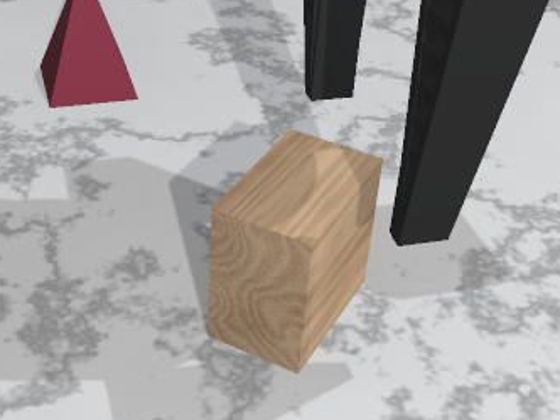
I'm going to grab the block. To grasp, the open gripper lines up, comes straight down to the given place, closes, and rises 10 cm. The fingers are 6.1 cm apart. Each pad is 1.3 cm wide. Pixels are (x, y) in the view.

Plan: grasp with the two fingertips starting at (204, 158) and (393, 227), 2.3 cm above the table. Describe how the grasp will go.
It's held firmly, and lifts cleanly.
